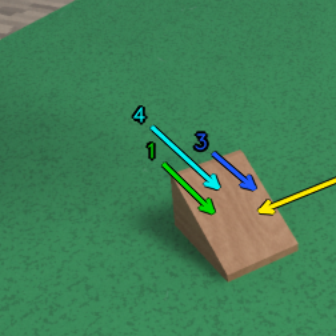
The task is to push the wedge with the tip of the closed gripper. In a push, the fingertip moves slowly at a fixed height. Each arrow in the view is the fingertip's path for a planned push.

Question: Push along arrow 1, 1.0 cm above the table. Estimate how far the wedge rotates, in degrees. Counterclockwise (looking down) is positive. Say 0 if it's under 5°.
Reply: 40
